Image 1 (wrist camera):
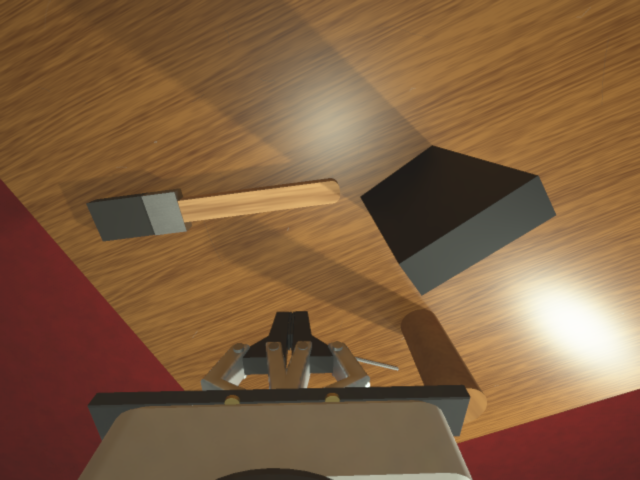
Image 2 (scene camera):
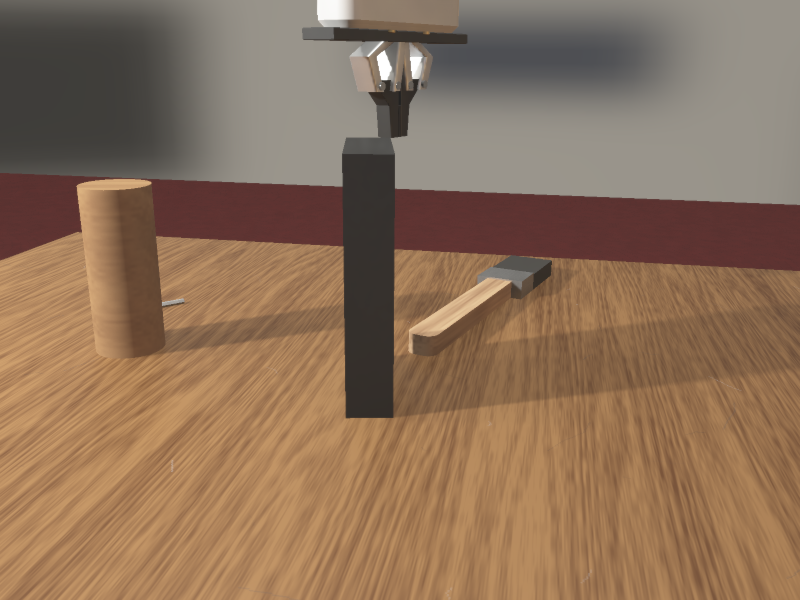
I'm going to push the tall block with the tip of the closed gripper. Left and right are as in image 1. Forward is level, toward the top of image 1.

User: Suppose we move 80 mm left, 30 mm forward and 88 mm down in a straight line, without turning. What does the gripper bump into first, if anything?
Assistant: Nothing
